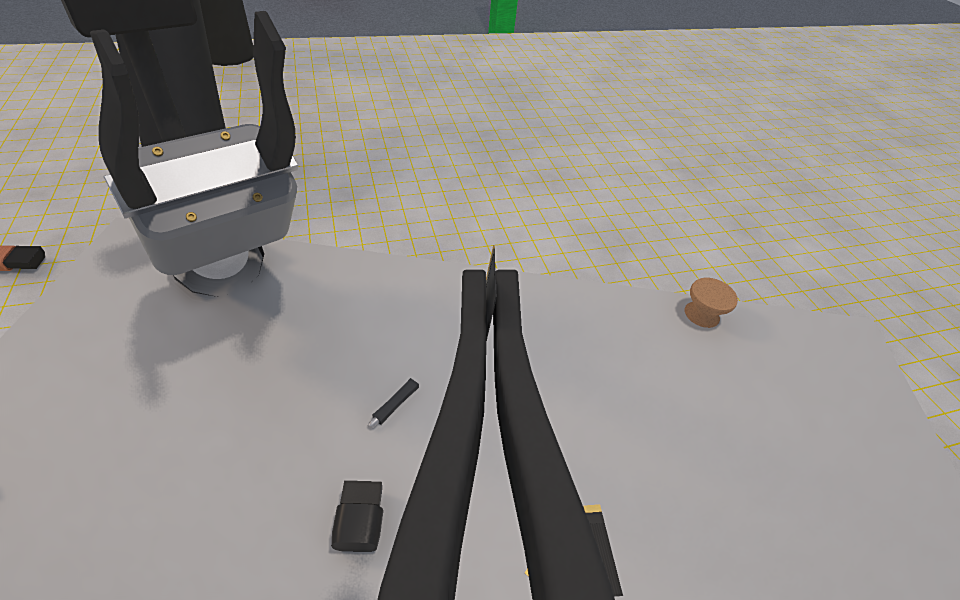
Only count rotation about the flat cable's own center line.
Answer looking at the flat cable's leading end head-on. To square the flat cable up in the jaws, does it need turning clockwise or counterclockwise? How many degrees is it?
Clockwise, 12°
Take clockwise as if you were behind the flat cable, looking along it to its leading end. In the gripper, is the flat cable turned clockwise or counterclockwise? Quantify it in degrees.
Clockwise, 12°
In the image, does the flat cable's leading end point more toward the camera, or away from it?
Away
